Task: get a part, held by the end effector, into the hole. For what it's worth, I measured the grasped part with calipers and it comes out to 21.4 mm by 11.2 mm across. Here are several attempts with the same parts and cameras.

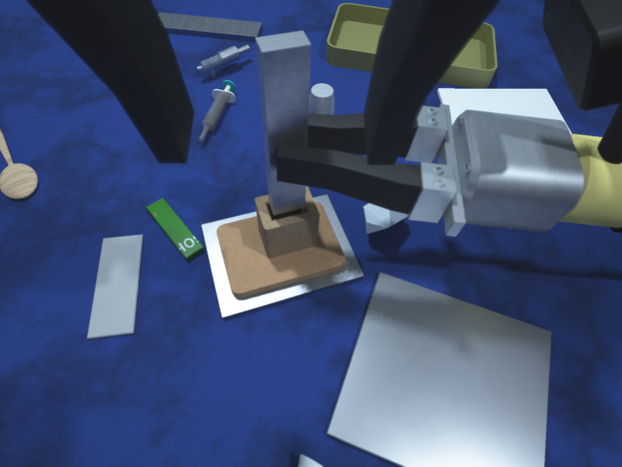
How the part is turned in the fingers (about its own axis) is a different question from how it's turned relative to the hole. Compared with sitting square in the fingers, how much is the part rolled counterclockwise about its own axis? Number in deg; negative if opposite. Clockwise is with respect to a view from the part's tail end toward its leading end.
23.5
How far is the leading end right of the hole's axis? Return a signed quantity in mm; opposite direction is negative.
0.1
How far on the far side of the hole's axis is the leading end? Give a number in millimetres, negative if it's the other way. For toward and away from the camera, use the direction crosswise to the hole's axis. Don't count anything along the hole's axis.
-0.5
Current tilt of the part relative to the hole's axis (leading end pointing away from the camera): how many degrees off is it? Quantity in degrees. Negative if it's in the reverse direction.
-0.4
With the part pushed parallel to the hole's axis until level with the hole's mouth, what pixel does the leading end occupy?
(287, 207)
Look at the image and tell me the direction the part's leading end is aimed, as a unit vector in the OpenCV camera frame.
[-0.03, 0.56, 0.83]
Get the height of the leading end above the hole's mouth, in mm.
2.9 mm

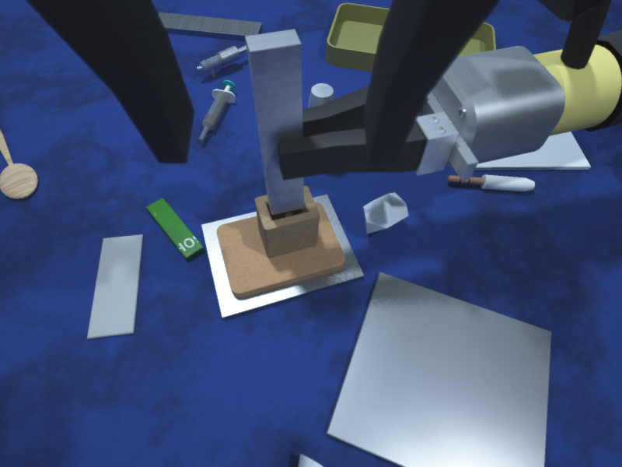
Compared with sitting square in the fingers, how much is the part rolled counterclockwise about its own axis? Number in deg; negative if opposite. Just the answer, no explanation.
0.0
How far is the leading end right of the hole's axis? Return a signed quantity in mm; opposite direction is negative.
-0.6
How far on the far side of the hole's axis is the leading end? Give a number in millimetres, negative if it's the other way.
-2.2
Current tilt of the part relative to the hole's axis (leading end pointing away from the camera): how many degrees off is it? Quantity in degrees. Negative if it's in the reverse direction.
0.4
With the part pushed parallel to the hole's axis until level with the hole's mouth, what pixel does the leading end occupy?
(286, 209)
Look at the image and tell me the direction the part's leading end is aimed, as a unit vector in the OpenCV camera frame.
[0.00, 0.55, 0.84]
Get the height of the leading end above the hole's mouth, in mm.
5.3 mm

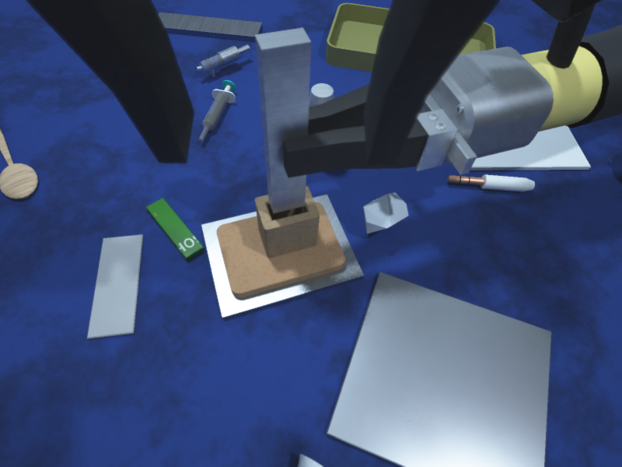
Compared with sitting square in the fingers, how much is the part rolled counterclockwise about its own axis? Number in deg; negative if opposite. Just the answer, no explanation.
0.0
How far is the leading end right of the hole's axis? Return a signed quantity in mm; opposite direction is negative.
0.0
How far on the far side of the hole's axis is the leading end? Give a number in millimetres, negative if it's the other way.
0.0
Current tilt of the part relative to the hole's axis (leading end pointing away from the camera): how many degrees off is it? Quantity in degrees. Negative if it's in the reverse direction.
0.0
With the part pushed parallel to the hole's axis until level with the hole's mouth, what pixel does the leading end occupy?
(286, 207)
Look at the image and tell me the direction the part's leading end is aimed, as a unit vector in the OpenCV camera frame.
[-0.04, 0.55, 0.83]
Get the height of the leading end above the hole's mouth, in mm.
4.2 mm

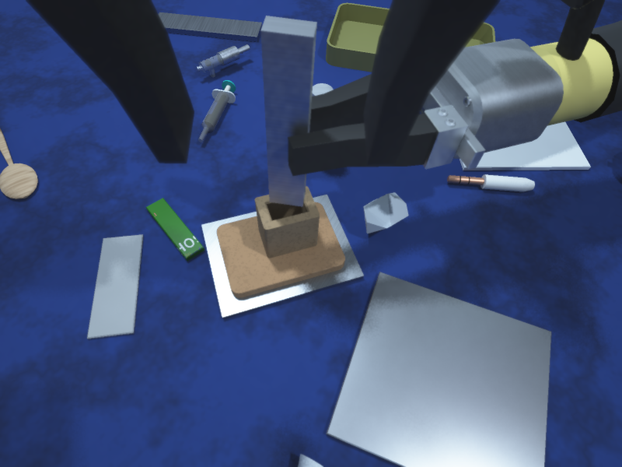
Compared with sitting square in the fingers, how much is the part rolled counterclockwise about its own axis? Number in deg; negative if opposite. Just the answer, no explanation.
-25.9
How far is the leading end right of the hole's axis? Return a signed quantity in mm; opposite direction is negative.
0.6
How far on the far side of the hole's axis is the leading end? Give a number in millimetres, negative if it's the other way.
-0.2
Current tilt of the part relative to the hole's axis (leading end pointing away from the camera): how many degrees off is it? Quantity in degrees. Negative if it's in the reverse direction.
0.6
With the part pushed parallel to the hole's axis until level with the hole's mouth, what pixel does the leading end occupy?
(287, 207)
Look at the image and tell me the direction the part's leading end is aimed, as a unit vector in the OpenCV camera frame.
[-0.06, 0.54, 0.84]
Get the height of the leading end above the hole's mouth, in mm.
10.2 mm

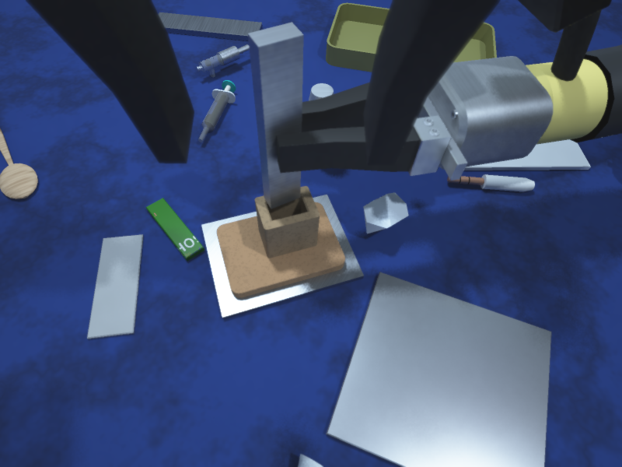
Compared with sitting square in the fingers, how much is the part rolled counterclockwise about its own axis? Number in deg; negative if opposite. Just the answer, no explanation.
15.4
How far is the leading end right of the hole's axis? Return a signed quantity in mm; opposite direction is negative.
-3.0
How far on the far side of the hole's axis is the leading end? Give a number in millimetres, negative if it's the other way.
6.5
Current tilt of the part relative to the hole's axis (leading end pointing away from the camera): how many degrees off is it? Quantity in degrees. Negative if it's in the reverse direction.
0.0
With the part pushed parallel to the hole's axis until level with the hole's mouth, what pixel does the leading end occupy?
(282, 199)
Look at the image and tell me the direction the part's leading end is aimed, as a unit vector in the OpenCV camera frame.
[-0.04, 0.55, 0.83]
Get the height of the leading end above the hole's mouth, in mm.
2.2 mm

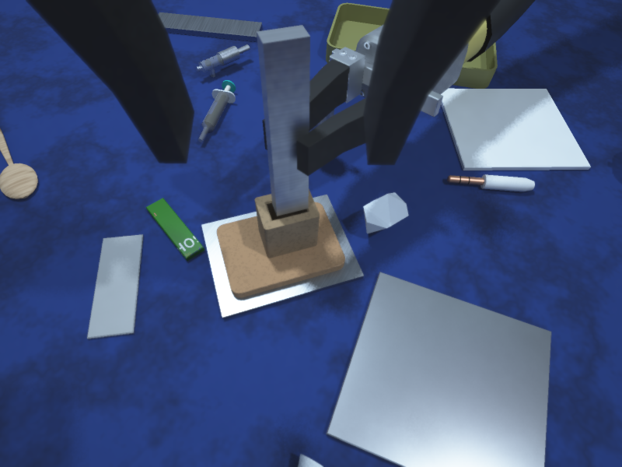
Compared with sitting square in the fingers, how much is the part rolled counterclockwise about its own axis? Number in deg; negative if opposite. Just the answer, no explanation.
-29.3
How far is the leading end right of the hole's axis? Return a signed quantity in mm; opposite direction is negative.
2.2
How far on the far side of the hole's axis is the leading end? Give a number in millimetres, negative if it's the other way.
-0.2
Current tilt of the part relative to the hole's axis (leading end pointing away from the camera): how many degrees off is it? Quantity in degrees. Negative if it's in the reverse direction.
-4.9
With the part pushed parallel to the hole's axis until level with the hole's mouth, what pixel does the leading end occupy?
(290, 207)
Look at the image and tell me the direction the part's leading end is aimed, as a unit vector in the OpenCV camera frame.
[-0.01, 0.62, 0.78]
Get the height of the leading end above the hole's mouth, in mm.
1.1 mm

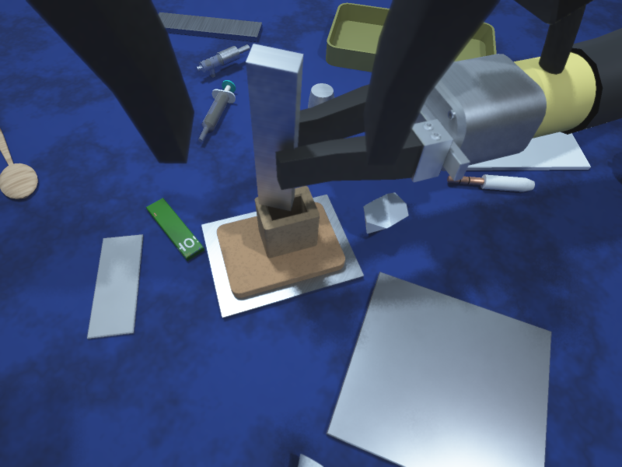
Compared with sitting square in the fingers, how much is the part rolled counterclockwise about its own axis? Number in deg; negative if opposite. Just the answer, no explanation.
-30.2
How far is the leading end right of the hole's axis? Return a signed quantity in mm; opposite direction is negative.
-6.5
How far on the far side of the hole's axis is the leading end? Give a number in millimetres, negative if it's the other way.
3.1
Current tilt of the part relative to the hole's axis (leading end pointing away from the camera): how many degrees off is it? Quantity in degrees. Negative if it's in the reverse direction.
7.3
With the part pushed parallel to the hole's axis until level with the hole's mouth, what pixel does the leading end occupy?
(277, 203)
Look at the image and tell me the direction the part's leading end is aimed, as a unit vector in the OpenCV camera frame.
[-0.07, 0.44, 0.89]
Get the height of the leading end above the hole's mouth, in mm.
3.4 mm

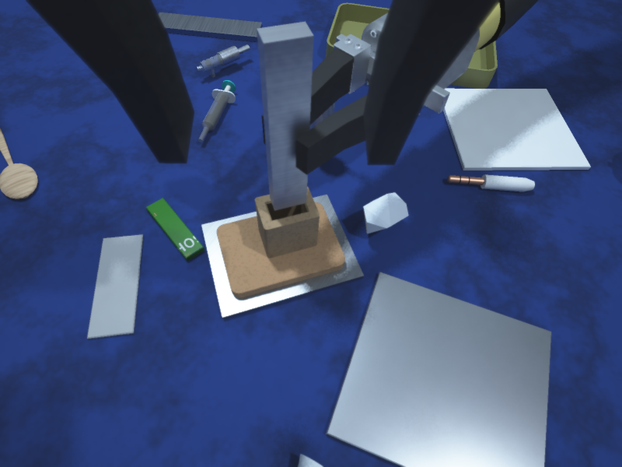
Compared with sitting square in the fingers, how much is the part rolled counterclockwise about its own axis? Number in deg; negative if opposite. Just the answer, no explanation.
-28.3
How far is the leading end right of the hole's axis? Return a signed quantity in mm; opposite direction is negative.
0.9
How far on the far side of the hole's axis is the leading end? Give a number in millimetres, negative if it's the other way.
0.4
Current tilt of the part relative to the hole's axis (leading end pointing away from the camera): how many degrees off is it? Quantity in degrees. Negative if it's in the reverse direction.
0.0
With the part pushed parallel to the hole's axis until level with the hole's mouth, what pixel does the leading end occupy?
(288, 206)
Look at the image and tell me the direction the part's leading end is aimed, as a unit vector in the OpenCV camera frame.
[-0.04, 0.55, 0.83]
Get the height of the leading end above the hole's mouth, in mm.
6.7 mm
